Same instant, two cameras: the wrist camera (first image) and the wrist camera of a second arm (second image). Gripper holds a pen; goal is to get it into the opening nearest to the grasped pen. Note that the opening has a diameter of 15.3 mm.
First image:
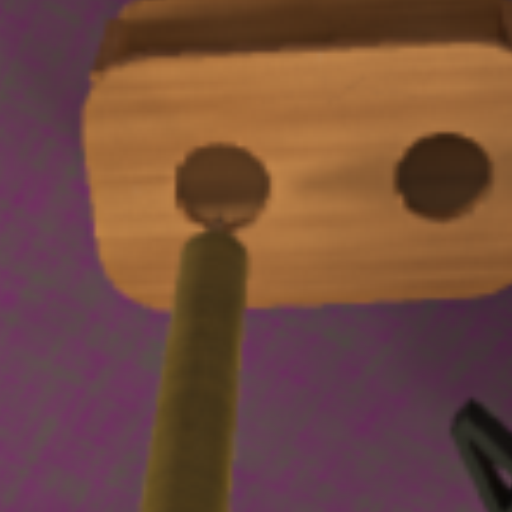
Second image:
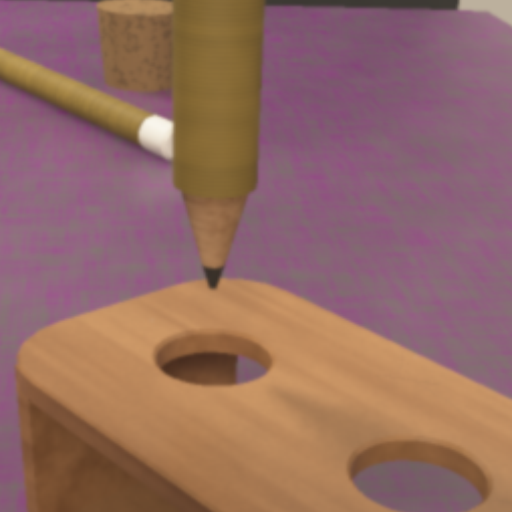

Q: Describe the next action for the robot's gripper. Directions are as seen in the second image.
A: It's lined up and straight, so guide it straight in.
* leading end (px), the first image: (219, 219)
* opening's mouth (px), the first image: (222, 188)
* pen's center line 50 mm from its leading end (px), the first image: (198, 395)
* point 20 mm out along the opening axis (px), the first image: (216, 246)
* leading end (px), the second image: (212, 287)
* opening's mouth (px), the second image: (214, 356)
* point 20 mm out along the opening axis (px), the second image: (218, 210)
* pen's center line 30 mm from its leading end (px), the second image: (218, 40)
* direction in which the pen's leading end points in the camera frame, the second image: [-0.04, 0.85, 0.52]
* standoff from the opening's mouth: 9.9 mm
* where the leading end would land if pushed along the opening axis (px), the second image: (211, 356)
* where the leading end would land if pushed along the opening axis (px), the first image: (222, 191)
